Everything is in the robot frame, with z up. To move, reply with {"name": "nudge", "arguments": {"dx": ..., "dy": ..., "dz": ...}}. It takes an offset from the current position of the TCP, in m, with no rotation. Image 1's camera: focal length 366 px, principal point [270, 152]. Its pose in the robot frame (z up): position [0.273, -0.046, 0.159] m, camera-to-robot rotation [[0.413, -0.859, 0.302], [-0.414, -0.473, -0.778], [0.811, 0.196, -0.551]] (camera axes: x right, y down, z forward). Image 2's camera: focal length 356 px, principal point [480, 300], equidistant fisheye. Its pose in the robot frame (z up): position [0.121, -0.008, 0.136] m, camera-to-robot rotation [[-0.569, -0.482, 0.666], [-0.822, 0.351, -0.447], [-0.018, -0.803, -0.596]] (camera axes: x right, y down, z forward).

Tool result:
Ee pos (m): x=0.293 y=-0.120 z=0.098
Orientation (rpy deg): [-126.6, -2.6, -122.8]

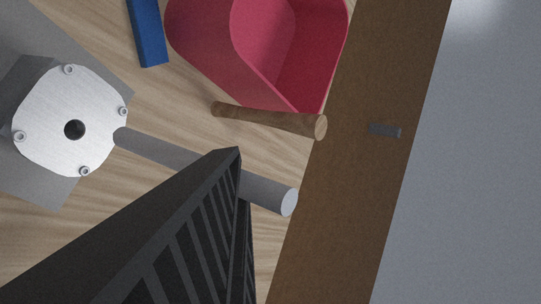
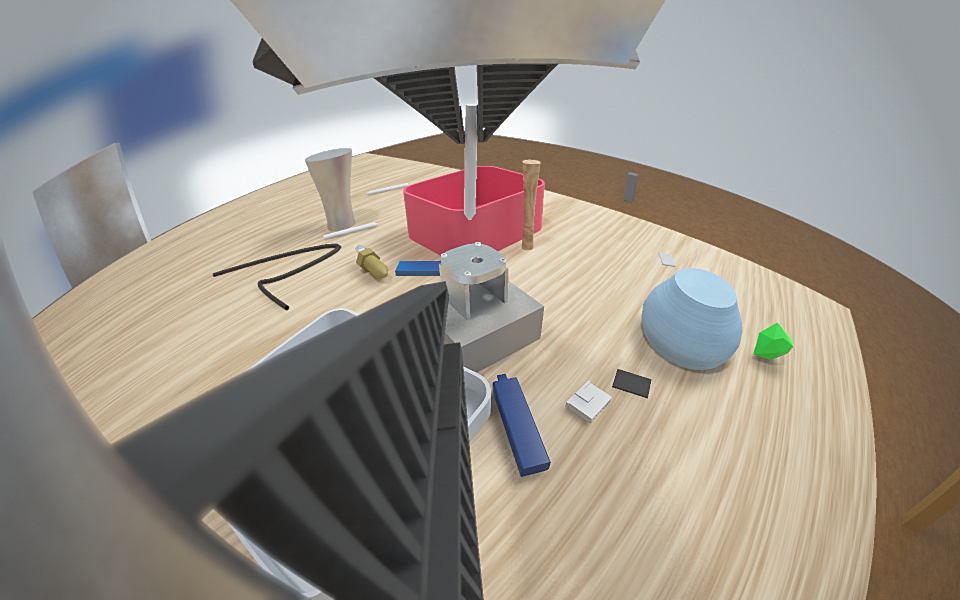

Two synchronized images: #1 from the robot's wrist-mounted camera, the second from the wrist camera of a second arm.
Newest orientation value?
[-126.6, -2.6, -122.8]
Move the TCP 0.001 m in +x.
{"name": "nudge", "arguments": {"dx": 0.001, "dy": 0.000, "dz": 0.000}}
